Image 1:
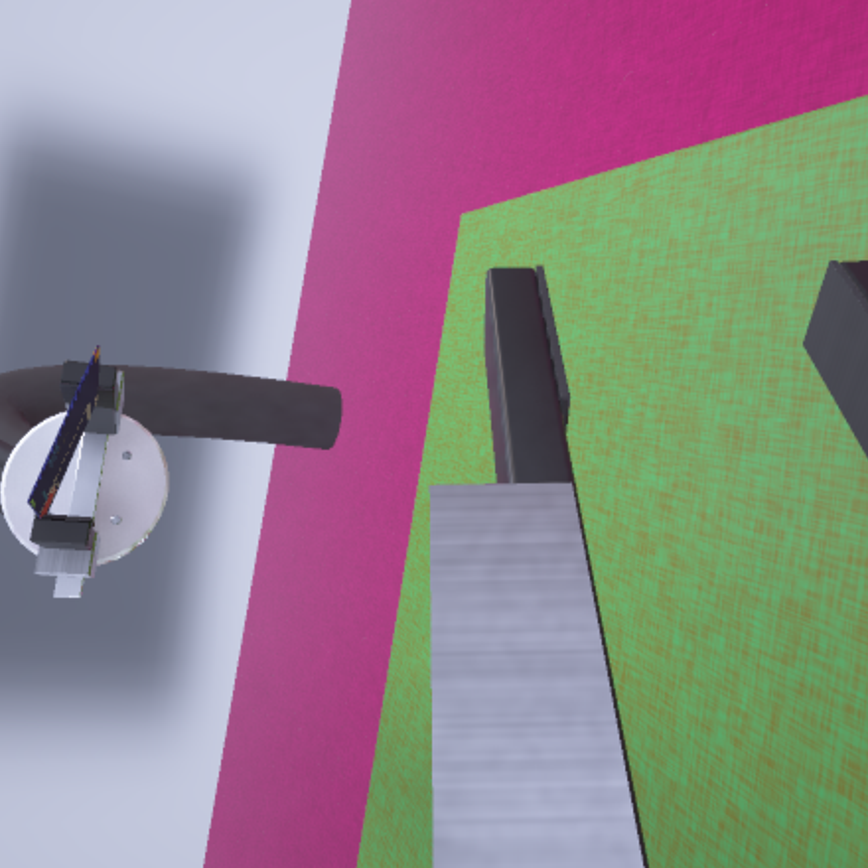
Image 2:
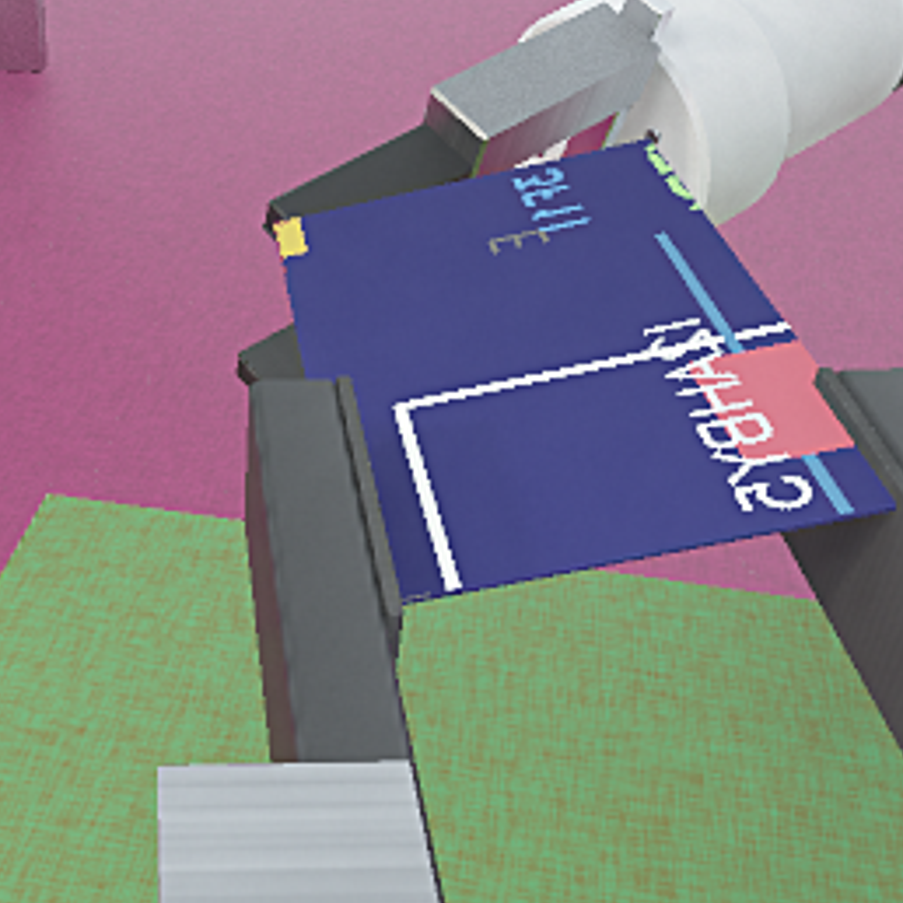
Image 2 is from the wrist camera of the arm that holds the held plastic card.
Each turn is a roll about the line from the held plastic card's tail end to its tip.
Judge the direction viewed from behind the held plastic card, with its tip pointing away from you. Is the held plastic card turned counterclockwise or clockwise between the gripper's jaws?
counterclockwise

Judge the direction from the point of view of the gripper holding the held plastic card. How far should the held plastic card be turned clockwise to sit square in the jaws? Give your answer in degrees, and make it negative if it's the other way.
13

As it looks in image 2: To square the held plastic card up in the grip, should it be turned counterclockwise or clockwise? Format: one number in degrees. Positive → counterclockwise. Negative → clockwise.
-13

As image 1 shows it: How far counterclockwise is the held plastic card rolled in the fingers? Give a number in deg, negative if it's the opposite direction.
-13
